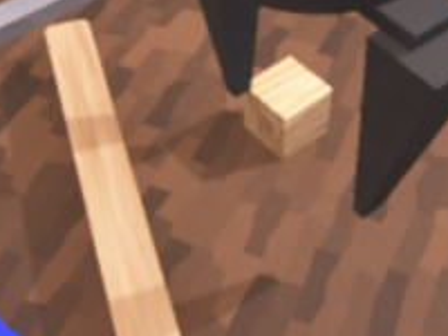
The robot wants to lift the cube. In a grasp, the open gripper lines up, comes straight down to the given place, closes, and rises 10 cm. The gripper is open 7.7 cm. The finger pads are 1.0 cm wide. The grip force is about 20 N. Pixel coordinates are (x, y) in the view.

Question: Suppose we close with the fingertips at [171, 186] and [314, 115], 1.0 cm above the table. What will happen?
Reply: A finger hits the cube on the way in.
